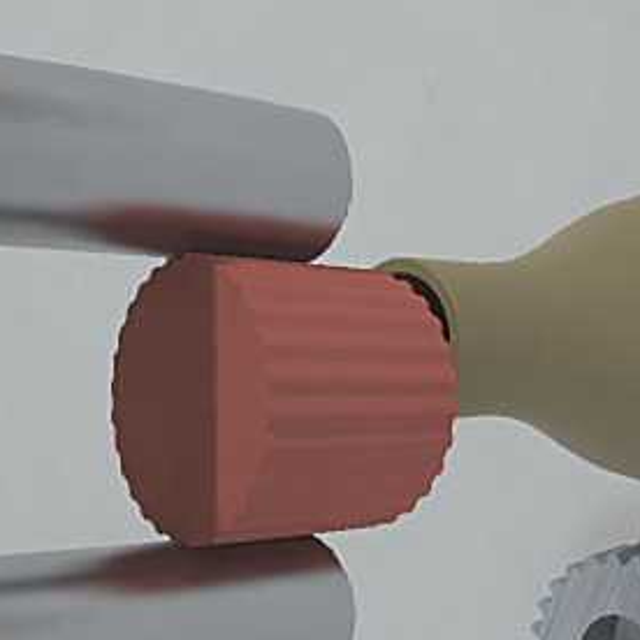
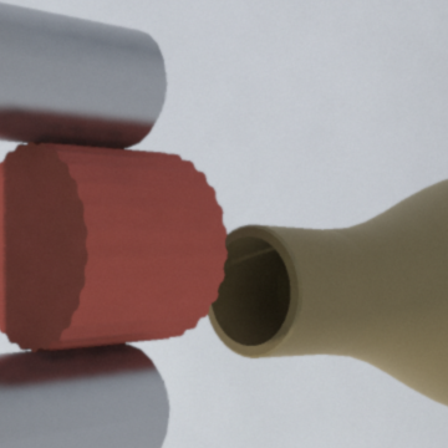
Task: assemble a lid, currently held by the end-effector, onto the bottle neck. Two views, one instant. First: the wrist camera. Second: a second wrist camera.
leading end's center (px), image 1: (362, 398)
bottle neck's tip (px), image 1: (397, 340)
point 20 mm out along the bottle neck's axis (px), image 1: (173, 344)
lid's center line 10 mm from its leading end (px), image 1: (238, 399)
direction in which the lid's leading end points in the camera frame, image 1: [0.84, 0.00, 0.55]
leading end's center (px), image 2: (158, 245)
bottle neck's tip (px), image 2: (247, 291)
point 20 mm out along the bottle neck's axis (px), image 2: (62, 289)
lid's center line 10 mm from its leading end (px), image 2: (68, 246)
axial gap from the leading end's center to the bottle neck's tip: 7.7 mm
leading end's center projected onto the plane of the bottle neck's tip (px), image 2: (220, 248)
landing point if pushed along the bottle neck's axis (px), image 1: (437, 393)
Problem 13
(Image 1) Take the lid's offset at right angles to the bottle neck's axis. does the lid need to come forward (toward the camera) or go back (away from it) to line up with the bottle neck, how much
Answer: back, 3.6 mm
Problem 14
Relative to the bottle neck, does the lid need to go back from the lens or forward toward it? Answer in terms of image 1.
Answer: Back from the lens, 3.6 mm.
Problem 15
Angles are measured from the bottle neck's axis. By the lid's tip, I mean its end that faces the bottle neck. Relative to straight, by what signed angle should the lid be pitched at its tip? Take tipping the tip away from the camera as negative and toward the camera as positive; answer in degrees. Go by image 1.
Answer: -2.9°
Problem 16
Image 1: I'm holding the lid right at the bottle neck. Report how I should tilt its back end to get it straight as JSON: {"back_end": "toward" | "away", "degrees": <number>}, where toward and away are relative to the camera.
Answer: {"back_end": "toward", "degrees": 2.9}
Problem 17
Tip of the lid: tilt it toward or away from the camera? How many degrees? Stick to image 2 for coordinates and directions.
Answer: Toward, 2.9°
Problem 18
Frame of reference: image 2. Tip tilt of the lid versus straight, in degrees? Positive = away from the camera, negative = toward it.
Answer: +2.9°
